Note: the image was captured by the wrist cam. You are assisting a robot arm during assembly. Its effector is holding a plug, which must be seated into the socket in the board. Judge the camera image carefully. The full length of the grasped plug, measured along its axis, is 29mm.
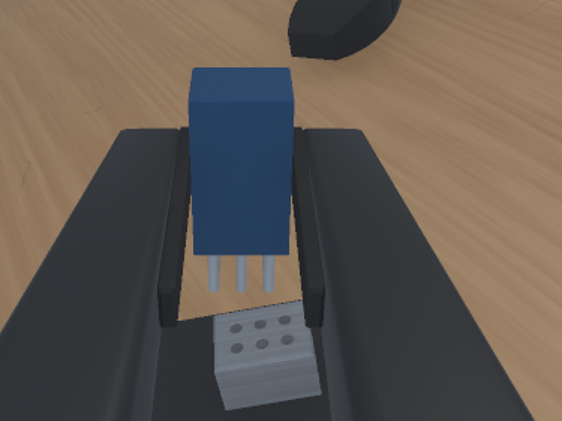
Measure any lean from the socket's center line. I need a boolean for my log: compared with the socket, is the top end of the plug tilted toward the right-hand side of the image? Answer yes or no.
yes
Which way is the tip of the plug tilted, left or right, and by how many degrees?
Left, 11 degrees
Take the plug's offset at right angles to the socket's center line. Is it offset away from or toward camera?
Toward
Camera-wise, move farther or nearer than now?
Farther
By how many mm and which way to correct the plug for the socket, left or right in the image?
0.8 mm right
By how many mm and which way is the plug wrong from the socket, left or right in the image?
0.8 mm left
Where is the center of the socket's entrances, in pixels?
(260, 332)
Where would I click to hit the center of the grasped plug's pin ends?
(241, 279)
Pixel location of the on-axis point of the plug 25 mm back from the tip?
(241, 112)
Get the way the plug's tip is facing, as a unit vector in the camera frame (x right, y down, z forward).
[0.00, 0.89, 0.45]
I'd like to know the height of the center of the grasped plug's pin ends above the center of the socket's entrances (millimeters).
11.5 mm
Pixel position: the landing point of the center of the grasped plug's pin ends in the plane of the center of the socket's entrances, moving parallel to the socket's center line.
(256, 340)
